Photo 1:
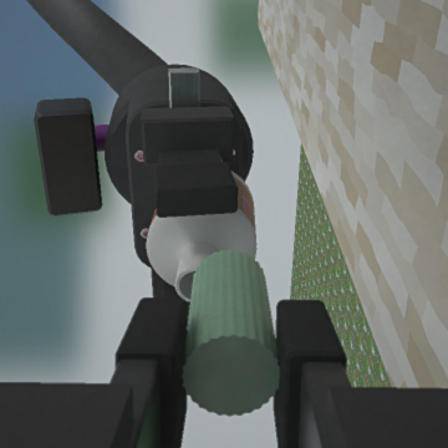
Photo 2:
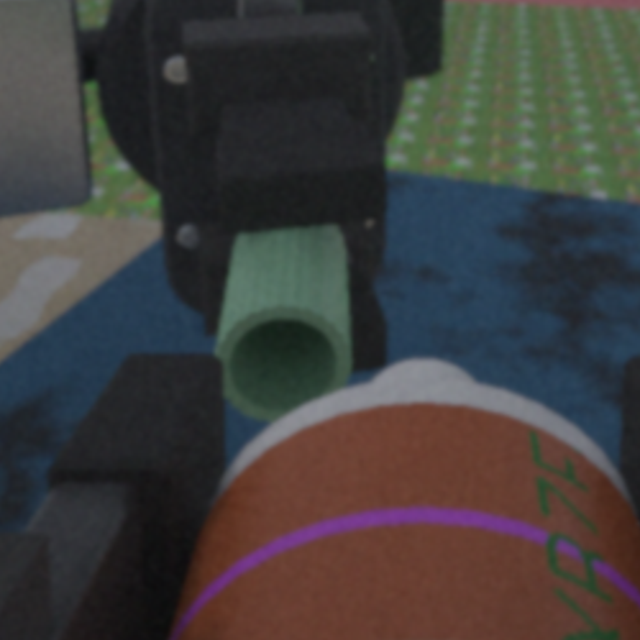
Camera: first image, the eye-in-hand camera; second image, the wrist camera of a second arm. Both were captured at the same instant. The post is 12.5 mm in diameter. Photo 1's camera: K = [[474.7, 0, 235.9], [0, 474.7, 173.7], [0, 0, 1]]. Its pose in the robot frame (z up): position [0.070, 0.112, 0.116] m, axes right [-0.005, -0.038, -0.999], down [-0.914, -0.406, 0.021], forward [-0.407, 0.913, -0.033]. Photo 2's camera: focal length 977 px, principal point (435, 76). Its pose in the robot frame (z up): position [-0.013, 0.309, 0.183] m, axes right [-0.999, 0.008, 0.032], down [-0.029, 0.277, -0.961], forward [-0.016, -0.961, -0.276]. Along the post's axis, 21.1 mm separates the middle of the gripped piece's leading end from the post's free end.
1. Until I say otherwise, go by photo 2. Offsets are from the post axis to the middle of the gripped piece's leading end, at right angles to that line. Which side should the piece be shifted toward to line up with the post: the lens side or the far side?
the lens side
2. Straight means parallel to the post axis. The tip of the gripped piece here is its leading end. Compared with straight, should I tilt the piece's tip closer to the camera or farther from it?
Farther from the camera.
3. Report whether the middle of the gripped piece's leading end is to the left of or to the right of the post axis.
left
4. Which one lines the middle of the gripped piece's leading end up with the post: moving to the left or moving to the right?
right
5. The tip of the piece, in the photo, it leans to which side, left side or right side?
right
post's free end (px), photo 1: (196, 286)
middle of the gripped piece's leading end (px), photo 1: (229, 282)
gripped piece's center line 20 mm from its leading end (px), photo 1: (230, 337)
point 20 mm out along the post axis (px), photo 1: (190, 336)
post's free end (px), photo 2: (423, 411)
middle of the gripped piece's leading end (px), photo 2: (283, 365)
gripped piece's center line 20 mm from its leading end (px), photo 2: (288, 285)
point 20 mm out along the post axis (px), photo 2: (424, 304)
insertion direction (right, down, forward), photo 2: [0.01, 0.32, -0.95]
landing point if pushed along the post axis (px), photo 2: (254, 487)
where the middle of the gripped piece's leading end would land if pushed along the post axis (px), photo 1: (230, 234)
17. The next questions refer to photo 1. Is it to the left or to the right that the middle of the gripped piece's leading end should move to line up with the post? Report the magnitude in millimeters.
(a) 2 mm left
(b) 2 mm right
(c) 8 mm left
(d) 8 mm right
c
